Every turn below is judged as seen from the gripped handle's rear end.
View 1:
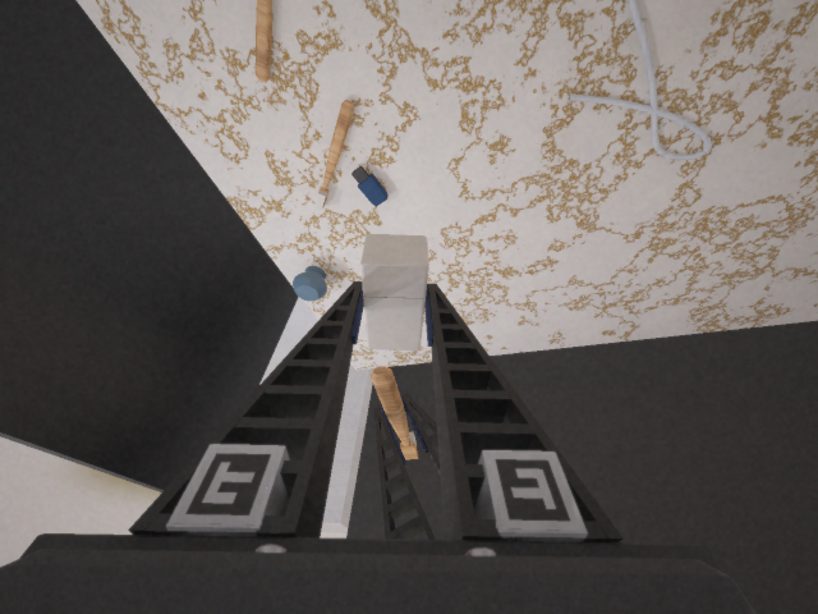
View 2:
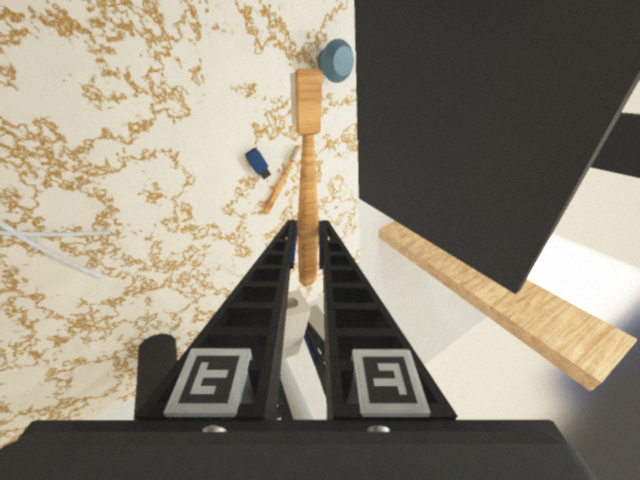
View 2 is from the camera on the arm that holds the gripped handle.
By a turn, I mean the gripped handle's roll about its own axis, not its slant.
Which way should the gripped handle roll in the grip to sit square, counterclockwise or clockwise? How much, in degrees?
clockwise, 24°
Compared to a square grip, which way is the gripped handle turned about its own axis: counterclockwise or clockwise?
counterclockwise
